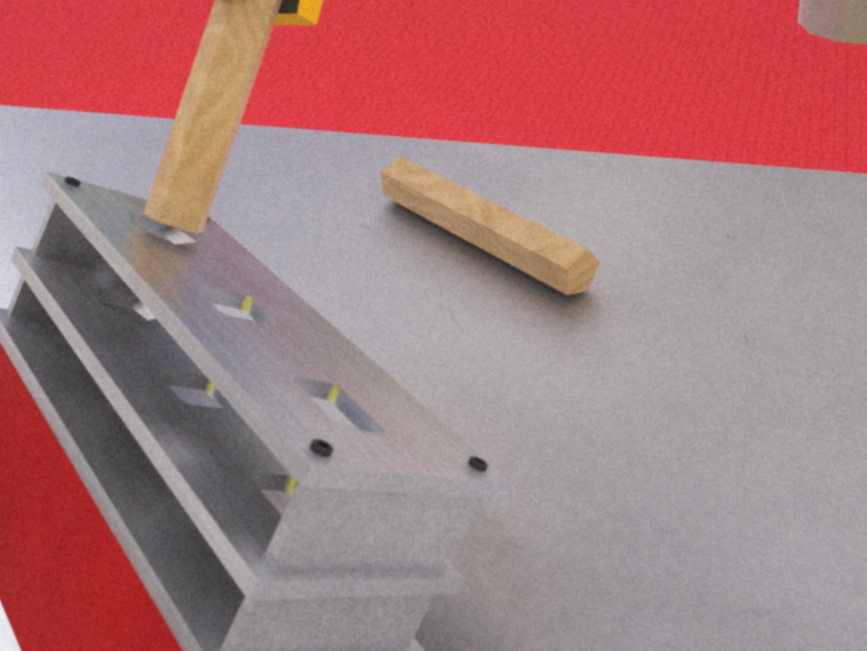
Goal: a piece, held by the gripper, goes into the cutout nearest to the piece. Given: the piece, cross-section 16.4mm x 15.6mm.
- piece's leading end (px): (174, 223)
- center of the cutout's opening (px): (160, 229)
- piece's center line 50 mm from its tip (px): (235, 43)
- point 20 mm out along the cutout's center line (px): (189, 160)
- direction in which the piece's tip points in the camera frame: [-0.34, 0.94, 0.06]
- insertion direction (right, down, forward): [-0.42, 0.89, 0.15]
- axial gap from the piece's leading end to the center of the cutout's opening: 2 mm
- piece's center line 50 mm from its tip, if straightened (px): (248, 49)
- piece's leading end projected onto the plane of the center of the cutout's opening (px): (171, 231)
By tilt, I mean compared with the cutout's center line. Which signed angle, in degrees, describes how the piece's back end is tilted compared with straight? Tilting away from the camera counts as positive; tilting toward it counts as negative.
+7°
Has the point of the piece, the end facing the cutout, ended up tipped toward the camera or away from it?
Toward the camera
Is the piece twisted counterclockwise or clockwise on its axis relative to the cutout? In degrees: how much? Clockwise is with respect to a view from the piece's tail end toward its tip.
counterclockwise, 15°
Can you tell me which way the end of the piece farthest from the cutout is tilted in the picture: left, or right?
Left
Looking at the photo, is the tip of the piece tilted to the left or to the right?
To the right.
